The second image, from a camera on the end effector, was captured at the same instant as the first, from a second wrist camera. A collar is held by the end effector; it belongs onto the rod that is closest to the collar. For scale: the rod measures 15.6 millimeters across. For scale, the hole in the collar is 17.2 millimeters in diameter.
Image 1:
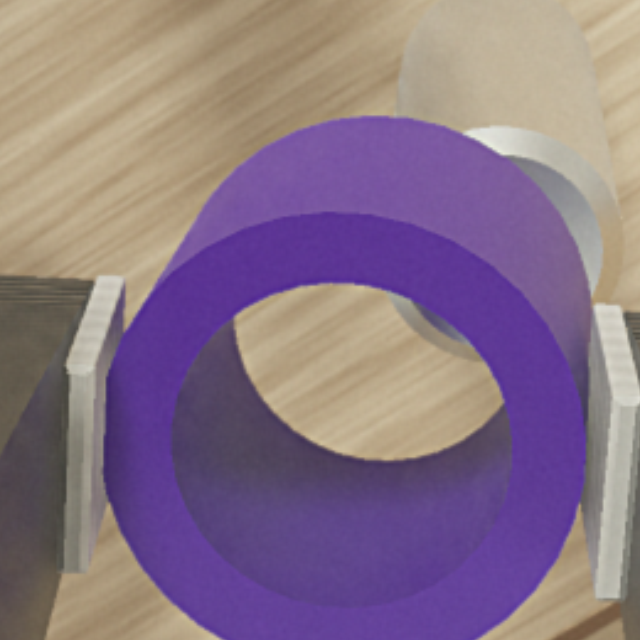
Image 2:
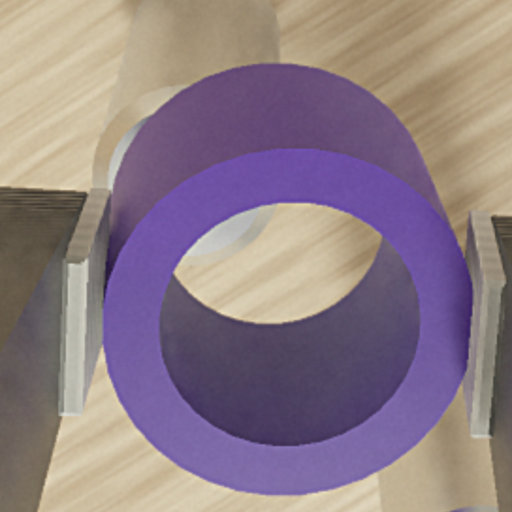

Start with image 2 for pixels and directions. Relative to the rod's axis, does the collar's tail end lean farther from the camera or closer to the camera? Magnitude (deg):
0°
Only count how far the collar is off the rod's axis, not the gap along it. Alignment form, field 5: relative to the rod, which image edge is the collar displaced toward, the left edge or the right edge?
Right edge
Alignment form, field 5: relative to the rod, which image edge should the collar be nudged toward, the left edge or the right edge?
Left edge
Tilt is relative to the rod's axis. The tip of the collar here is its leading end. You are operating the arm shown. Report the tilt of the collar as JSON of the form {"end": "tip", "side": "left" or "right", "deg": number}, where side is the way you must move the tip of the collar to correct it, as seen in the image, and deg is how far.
{"end": "tip", "side": "right", "deg": 3}
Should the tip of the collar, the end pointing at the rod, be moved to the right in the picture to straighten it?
Yes
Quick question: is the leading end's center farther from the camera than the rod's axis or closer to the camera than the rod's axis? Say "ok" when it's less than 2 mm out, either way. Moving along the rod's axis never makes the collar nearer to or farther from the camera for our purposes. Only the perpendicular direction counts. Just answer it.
ok
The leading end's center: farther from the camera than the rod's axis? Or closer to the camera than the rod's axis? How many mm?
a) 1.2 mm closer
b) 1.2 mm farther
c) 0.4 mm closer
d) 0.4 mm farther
a
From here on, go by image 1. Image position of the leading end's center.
(381, 320)
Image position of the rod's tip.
(500, 253)
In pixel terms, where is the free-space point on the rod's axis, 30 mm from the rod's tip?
(502, 427)
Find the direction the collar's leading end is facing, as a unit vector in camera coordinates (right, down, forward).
[0.06, -0.22, 0.97]
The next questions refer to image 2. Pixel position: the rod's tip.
(186, 181)
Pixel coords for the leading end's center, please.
(272, 217)
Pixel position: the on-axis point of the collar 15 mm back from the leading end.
(284, 292)
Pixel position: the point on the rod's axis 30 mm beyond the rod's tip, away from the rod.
(168, 323)
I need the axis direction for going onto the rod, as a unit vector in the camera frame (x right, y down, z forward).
[-0.06, -0.25, 0.97]
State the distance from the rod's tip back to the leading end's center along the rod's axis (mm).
11.0
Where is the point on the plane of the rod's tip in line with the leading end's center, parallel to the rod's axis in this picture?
(272, 172)
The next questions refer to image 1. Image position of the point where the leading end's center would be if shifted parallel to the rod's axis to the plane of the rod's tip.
(388, 263)
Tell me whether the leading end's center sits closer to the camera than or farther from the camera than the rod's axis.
Farther
